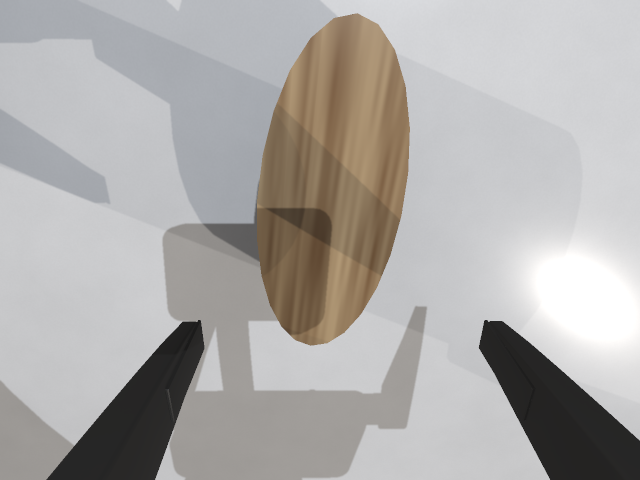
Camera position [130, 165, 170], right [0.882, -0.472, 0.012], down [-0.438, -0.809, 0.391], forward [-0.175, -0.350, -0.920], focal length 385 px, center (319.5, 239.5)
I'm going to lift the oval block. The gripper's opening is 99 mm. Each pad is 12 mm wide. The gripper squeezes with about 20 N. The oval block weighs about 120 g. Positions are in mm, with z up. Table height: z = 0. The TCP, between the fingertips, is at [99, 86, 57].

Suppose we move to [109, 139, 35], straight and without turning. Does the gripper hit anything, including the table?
No.

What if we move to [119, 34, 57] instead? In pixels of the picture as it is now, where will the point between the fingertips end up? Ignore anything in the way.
[447, 410]

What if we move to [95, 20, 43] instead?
[398, 425]
